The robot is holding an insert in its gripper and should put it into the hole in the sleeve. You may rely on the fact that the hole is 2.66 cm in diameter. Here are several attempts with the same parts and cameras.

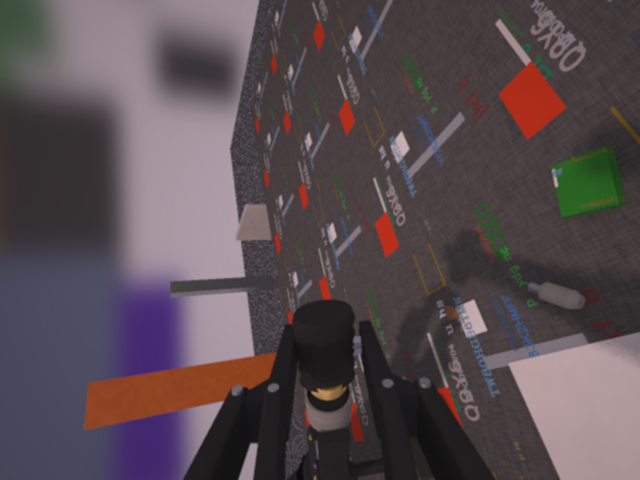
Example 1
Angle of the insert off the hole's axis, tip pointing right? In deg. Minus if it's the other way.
0
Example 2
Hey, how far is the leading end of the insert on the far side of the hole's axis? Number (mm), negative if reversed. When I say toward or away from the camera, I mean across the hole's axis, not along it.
-8
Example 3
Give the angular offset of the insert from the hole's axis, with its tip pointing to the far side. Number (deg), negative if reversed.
0

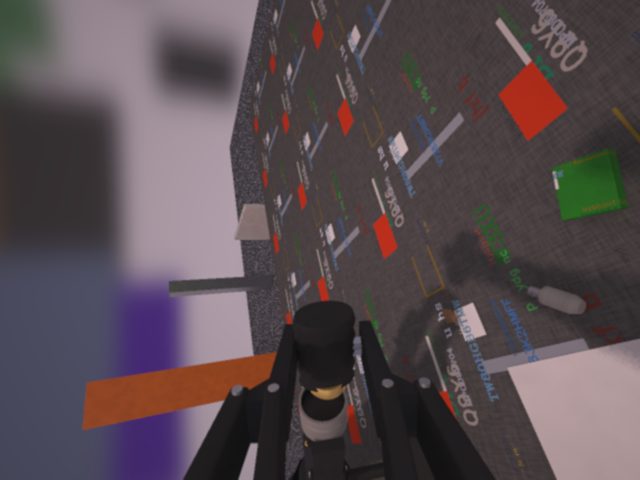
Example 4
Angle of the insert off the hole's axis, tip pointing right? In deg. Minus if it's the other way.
0
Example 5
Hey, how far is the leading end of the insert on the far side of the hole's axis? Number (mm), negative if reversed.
-1
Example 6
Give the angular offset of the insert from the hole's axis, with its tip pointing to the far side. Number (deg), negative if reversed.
1

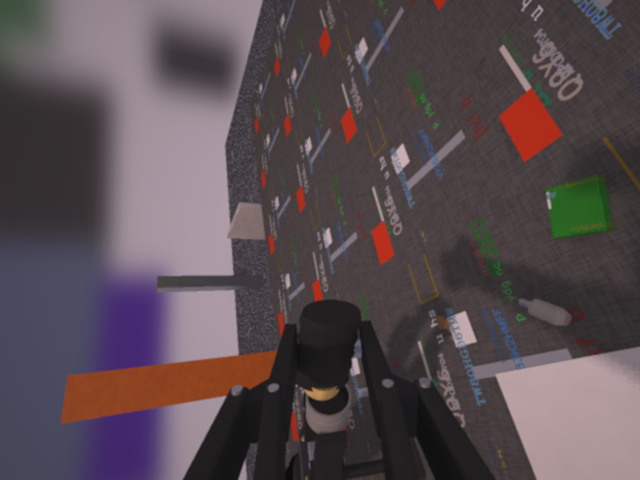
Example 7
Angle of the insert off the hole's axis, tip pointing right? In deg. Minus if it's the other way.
-5
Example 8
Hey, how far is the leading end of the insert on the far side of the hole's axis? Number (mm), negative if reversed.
-13
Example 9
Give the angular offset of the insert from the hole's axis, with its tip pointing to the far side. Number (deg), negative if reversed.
-1

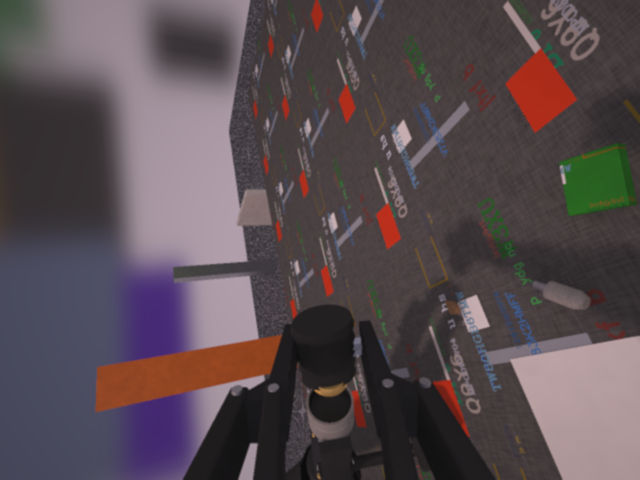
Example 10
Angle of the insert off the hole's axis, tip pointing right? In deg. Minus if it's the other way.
1
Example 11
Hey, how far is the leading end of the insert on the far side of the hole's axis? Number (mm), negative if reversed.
1
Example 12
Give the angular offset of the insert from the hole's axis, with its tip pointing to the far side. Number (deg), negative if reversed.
4

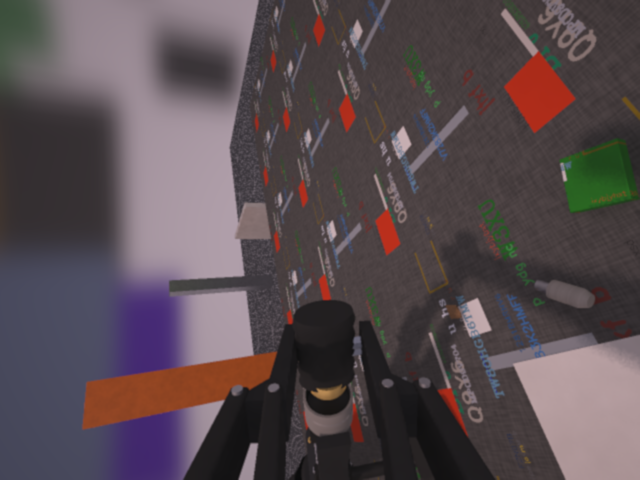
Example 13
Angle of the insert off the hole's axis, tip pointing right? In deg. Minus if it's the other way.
0
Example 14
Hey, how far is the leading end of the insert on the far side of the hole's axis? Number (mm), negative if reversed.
0
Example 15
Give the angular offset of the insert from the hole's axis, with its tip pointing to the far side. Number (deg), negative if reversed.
0

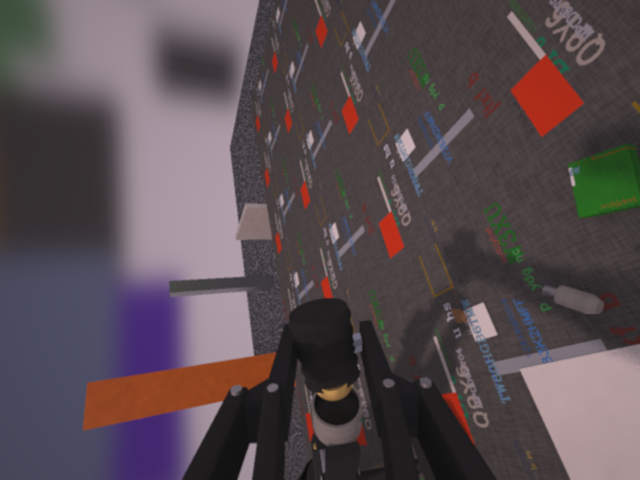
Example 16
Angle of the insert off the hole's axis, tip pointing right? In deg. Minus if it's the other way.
7
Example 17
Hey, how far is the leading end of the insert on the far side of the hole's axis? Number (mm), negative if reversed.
3
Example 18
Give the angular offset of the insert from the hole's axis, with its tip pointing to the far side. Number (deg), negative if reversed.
-2

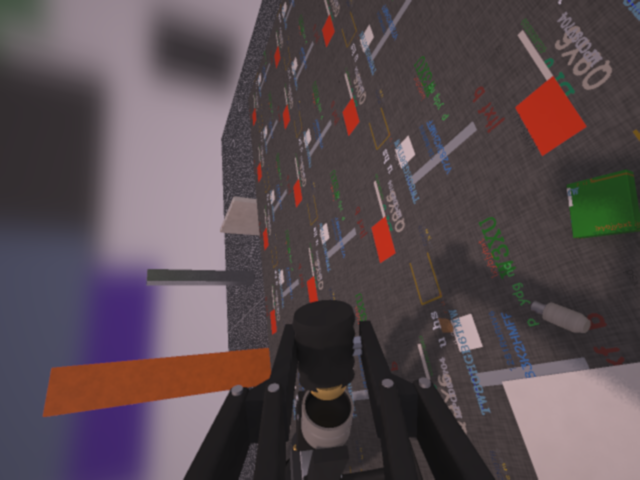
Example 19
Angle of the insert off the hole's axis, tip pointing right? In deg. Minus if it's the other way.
5
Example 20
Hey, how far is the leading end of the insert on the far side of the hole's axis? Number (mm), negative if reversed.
8
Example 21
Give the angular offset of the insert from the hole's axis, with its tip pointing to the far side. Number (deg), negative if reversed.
1

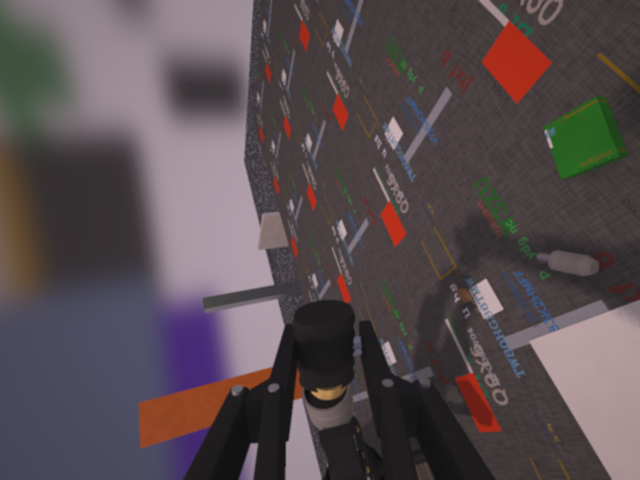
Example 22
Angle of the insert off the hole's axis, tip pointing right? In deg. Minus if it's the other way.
-8
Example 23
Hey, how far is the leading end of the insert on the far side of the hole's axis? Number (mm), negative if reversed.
-7
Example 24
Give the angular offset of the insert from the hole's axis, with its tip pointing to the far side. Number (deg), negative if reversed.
2
